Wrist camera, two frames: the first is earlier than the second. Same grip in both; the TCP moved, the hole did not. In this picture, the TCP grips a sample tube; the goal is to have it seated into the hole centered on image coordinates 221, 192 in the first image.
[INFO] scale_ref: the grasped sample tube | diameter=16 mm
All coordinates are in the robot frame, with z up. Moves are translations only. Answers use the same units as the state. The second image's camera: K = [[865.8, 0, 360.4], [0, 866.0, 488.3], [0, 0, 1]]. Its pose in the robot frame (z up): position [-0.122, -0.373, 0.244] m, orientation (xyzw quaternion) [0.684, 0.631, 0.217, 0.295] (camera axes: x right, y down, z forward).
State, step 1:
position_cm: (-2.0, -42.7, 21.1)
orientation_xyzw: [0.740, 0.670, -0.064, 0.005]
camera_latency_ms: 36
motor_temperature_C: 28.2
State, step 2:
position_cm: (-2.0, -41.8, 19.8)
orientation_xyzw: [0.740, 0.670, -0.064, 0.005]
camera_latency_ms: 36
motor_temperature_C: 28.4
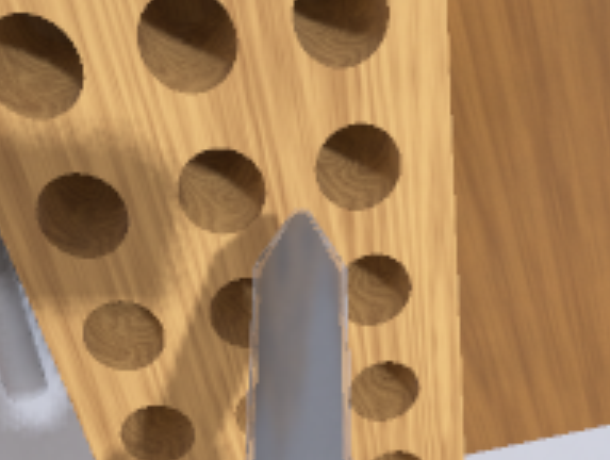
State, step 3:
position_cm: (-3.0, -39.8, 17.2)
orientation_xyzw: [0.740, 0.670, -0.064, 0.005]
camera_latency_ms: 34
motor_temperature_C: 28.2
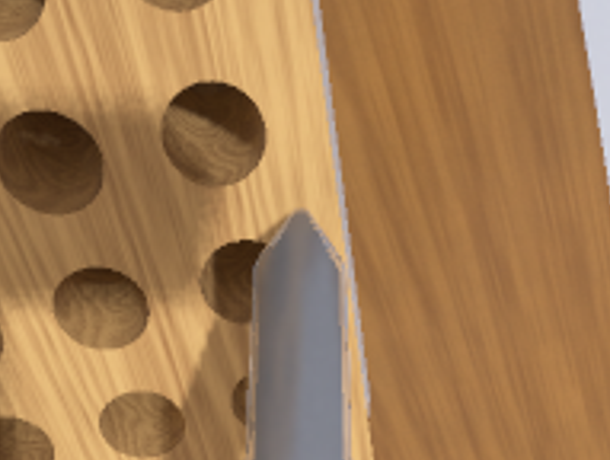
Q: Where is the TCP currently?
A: (-3.0, -39.8, 17.2)
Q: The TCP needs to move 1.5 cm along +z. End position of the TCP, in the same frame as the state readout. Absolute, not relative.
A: (-3.0, -39.8, 18.7)
